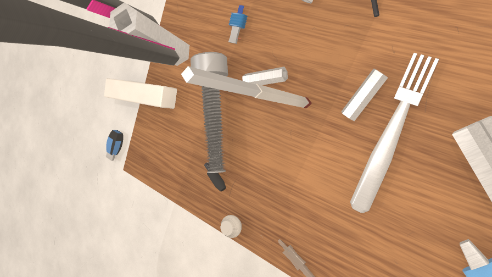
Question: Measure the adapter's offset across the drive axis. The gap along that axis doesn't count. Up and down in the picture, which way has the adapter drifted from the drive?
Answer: Up
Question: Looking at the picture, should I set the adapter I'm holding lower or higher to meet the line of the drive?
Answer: lower
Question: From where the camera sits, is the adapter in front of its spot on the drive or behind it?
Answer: behind
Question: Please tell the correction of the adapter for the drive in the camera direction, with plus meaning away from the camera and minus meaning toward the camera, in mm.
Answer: -6.0 mm
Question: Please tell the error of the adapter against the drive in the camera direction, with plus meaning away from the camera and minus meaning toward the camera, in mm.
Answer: +6.0 mm
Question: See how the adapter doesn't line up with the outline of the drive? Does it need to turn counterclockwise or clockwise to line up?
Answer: counterclockwise
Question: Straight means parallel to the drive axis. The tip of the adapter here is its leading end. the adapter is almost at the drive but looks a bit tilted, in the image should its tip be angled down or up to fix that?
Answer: its tip should be angled up.
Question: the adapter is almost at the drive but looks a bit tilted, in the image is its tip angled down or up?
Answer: its tip is angled down.
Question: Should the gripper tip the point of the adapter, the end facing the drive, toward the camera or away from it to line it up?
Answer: Toward the camera
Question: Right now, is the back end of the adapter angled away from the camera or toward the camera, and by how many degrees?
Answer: Toward the camera, 12.1 degrees
